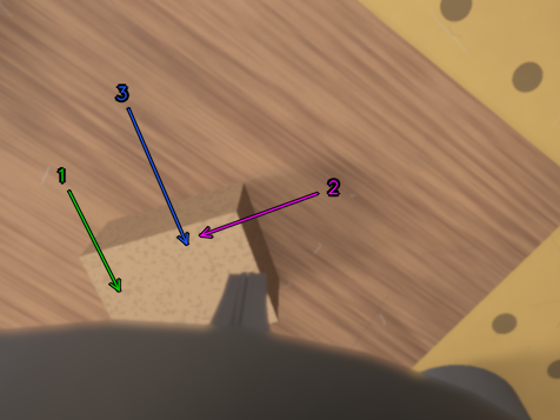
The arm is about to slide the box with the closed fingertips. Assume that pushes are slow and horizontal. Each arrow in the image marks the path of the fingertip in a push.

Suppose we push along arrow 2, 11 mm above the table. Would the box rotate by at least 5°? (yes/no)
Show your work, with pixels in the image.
The push goes from [317, 193] to [201, 235].
In the image, it goes mostly left.
The center of mass is at [188, 269]. Projected to the push's height, it's at [191, 262].
The push's line passes above the center of mass.
Pushing left, above the center of mass, turns it counterclockwise.
Answer: yes
